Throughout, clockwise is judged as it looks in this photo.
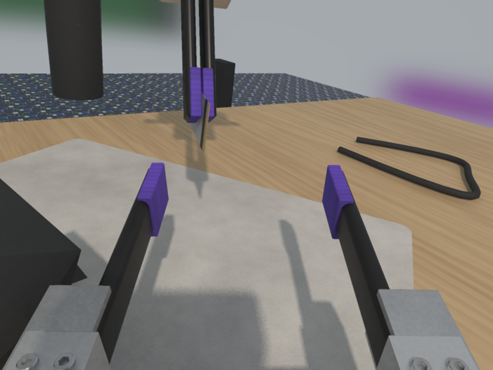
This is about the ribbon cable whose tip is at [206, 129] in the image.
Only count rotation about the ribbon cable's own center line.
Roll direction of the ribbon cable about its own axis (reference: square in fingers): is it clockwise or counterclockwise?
clockwise
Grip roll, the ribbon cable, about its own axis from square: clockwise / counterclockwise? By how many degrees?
clockwise, 3°
